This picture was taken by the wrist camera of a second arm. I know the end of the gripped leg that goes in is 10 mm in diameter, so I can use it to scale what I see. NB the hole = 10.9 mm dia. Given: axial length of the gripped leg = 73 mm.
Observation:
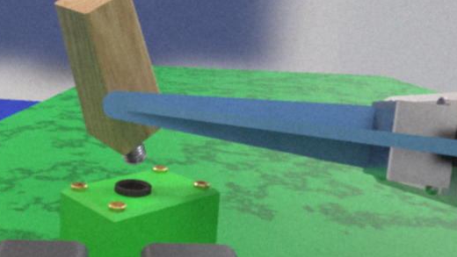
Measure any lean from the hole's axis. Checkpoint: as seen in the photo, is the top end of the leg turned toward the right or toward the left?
left
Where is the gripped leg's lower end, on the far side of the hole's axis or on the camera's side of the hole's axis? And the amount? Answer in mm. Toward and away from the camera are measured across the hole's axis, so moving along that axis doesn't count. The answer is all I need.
5.6 mm to the far side
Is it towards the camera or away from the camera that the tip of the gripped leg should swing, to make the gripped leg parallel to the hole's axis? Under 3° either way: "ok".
towards
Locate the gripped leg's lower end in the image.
(135, 157)
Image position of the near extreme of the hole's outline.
(133, 189)
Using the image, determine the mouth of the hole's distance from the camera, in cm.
20.0 cm
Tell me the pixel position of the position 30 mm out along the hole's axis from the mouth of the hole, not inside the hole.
(135, 112)
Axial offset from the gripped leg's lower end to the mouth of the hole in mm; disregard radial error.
9.9 mm
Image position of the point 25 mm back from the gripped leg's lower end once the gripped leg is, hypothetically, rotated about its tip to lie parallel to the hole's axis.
(137, 97)
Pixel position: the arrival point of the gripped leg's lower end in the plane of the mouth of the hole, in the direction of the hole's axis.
(134, 180)
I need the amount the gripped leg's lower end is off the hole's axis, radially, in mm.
5.6
